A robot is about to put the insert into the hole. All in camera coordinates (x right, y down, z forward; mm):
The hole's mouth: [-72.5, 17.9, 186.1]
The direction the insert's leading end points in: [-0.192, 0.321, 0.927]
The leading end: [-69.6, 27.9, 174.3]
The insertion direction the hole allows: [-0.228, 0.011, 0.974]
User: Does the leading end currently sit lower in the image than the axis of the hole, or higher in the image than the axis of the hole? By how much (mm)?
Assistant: lower, 10.1 mm

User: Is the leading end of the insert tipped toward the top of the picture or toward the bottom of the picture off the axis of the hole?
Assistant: down

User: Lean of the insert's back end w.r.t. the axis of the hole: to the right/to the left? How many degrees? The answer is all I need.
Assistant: left, 1°
